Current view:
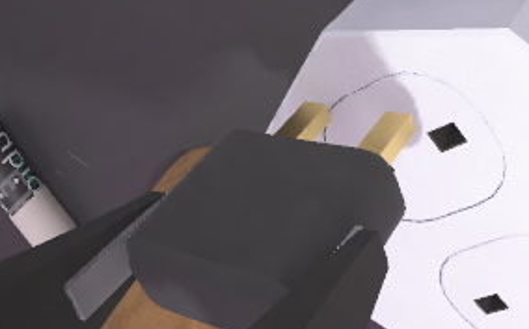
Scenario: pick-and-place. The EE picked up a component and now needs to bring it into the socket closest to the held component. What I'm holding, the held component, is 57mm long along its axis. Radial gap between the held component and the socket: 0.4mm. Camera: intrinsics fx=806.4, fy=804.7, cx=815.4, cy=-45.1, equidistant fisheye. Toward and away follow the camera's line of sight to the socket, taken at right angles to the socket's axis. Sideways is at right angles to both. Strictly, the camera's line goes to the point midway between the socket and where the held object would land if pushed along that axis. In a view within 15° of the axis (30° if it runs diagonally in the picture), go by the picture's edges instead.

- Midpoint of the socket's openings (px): (410, 152)
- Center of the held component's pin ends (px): (359, 114)
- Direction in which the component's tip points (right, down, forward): [0.04, -0.40, 0.91]
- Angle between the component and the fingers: 8 degrees
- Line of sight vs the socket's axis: 44 degrees
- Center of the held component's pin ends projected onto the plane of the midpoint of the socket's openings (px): (363, 108)
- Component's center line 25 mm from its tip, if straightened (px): (306, 184)
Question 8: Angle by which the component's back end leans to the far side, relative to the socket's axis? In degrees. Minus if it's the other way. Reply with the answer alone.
5
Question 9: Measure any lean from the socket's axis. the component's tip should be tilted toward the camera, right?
no
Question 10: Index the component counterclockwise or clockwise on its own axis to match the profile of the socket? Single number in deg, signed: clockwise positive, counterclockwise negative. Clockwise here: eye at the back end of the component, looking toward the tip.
-24
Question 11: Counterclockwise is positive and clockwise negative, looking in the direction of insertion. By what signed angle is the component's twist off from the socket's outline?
-24°
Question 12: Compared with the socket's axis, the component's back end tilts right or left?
Left
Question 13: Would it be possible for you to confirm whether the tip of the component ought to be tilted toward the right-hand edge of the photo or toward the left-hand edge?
It ought to be tilted toward the left-hand edge.
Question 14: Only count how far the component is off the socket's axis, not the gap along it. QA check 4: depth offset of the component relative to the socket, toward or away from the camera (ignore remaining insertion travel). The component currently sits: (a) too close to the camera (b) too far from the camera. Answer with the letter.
a
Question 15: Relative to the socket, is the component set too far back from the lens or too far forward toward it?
Too far forward toward the lens, 2 mm.
